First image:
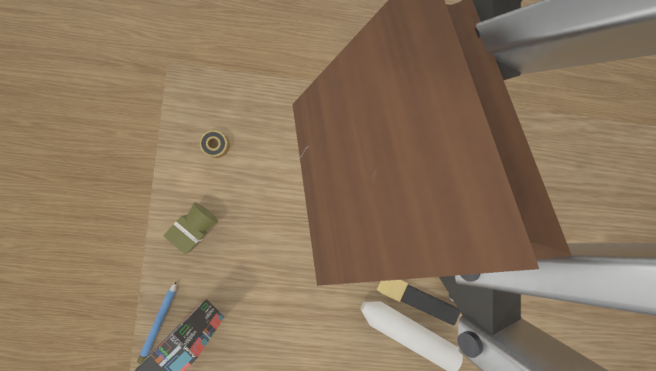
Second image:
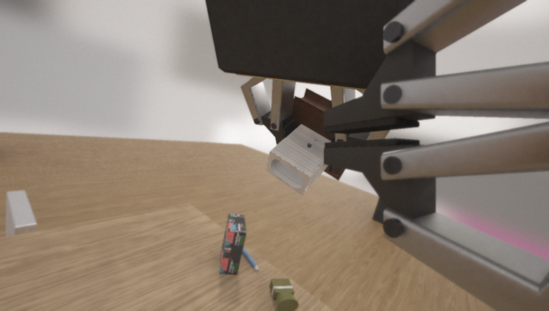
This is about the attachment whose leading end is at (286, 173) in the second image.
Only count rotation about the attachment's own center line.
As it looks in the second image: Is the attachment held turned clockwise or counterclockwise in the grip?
clockwise

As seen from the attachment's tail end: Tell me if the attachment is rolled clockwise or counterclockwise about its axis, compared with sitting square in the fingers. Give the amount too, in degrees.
18 degrees counterclockwise
